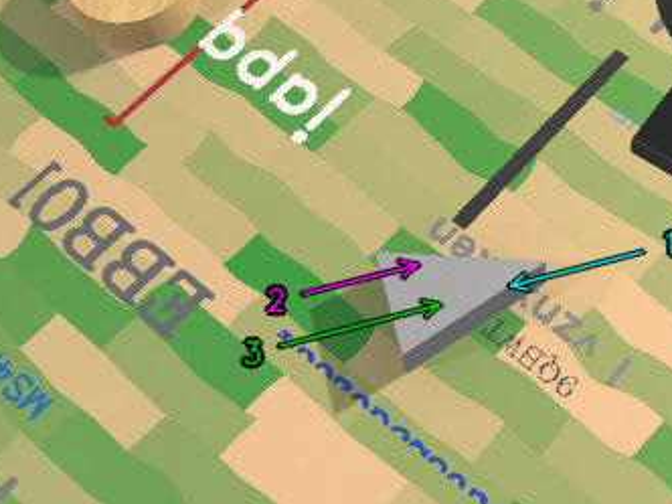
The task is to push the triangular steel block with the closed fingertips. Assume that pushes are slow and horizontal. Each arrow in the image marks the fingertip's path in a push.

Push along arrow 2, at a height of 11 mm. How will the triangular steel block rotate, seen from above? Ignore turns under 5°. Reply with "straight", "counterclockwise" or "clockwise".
clockwise
